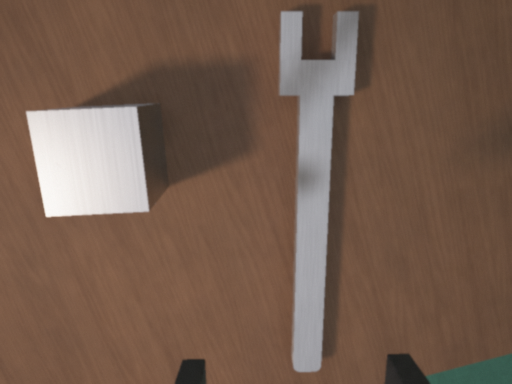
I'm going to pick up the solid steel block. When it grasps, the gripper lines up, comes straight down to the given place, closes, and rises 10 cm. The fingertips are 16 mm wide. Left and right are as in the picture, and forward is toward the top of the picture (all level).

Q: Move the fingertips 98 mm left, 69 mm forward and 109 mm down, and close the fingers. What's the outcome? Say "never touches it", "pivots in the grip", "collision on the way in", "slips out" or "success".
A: success

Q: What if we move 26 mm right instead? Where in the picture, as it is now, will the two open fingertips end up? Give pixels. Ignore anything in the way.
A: (281, 376) and (459, 372)

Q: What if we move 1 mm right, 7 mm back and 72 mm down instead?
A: (222, 291) and (339, 289)
